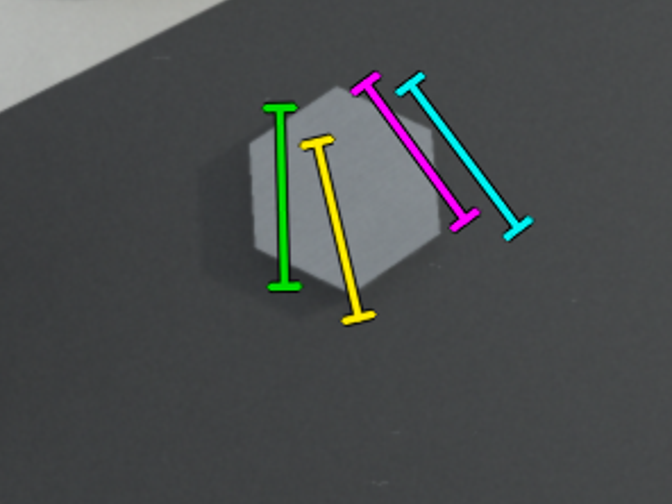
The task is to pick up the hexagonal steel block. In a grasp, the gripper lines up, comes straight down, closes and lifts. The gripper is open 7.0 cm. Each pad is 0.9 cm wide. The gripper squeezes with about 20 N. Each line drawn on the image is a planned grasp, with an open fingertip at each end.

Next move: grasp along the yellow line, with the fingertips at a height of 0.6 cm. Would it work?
No.
